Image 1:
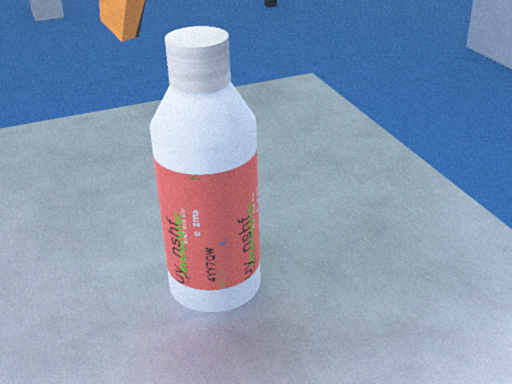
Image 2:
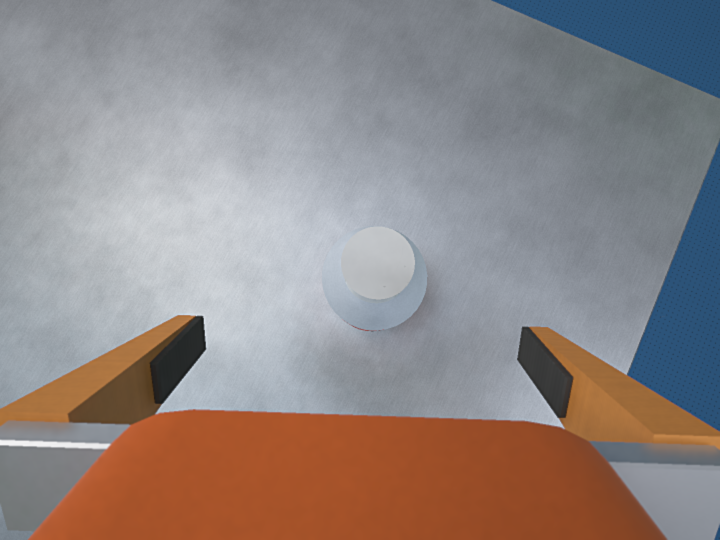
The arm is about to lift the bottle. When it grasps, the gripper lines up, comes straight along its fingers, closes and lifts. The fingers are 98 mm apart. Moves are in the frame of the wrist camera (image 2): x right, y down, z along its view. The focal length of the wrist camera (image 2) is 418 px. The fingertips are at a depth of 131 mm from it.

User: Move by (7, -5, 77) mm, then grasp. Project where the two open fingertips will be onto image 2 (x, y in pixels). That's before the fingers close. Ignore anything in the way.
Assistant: (275, 300) and (473, 306)

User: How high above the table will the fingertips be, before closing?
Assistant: 88 mm

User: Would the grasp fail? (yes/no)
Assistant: no
